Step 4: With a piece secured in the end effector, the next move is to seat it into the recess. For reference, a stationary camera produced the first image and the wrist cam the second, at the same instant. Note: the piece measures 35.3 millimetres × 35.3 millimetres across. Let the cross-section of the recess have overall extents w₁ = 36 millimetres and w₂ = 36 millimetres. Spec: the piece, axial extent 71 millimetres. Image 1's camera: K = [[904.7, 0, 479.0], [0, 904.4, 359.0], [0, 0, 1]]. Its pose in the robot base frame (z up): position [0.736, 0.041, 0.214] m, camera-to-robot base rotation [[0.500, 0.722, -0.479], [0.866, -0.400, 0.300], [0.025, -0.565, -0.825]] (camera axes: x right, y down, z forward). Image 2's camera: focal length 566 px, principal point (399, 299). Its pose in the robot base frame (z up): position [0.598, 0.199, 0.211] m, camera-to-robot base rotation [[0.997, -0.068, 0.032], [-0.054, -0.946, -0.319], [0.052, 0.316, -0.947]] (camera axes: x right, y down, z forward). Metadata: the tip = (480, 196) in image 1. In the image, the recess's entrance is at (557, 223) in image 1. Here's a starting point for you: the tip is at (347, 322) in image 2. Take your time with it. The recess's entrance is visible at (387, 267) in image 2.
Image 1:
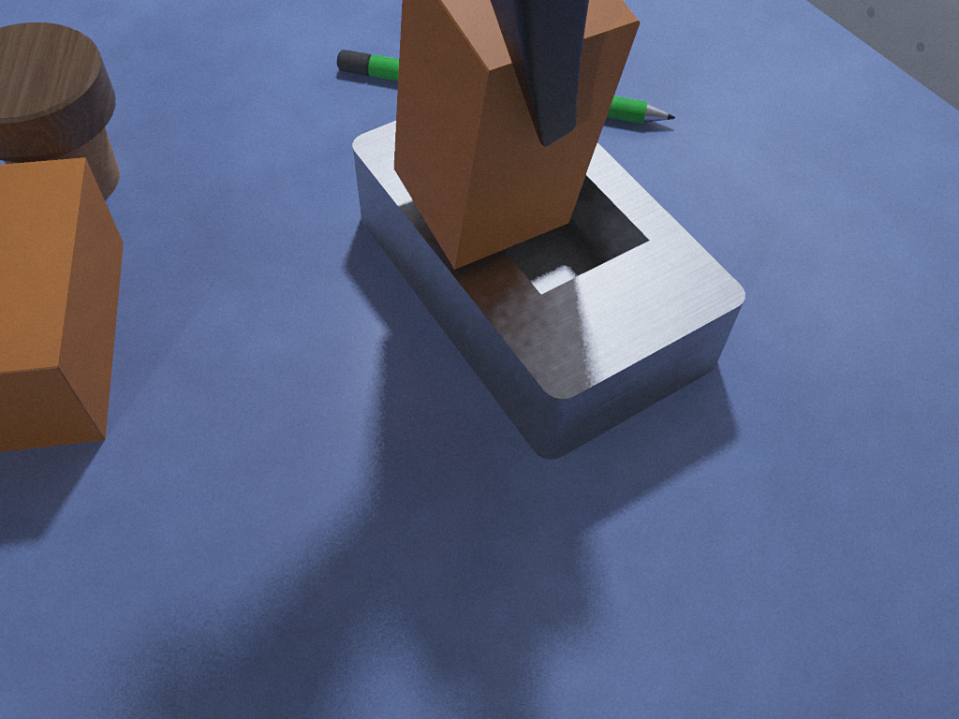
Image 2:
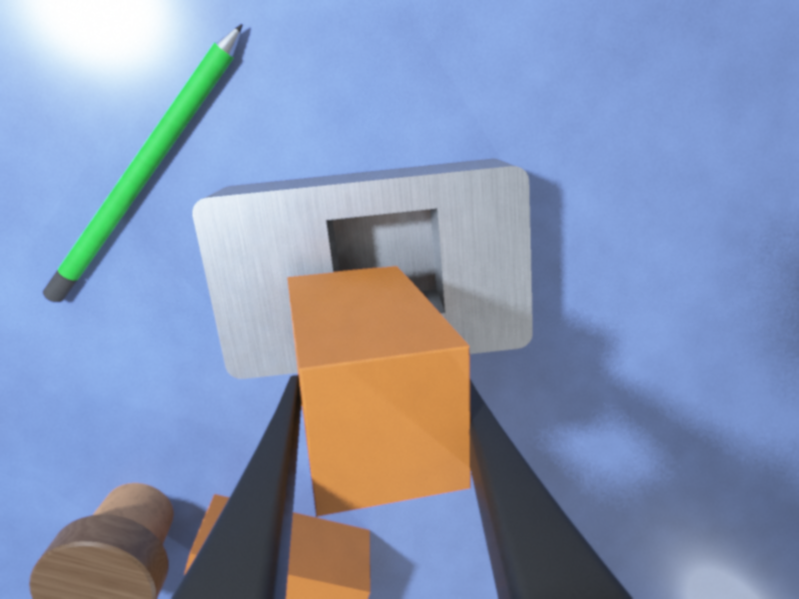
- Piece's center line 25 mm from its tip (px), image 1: (492, 136)
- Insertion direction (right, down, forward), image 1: [-0.03, 0.56, 0.82]
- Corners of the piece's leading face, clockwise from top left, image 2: (287, 276), (396, 265), (401, 364), (298, 378)
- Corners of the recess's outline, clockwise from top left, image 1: (467, 207), (572, 160), (650, 240), (541, 294)

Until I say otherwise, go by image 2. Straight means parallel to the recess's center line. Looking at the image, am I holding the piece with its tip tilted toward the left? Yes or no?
Yes
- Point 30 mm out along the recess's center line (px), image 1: (569, 140)

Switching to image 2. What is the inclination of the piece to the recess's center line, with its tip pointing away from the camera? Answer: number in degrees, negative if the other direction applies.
1

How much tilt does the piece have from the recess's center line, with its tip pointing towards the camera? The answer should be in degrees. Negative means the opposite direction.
-1
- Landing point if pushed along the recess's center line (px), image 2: (347, 317)
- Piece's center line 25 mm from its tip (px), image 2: (358, 351)

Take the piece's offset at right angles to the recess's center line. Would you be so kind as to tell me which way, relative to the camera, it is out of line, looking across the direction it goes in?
Away from the camera

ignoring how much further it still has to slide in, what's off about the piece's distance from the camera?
it's too far
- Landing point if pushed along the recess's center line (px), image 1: (480, 210)
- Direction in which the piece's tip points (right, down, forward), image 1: [-0.12, 0.44, 0.89]

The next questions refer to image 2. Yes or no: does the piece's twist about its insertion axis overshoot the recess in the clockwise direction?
Yes

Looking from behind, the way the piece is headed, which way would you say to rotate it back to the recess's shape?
Counterclockwise.

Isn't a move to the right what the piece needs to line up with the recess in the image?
Yes

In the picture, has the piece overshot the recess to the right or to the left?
It has overshot to the left.
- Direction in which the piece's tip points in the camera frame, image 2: [-0.22, -0.29, 0.93]
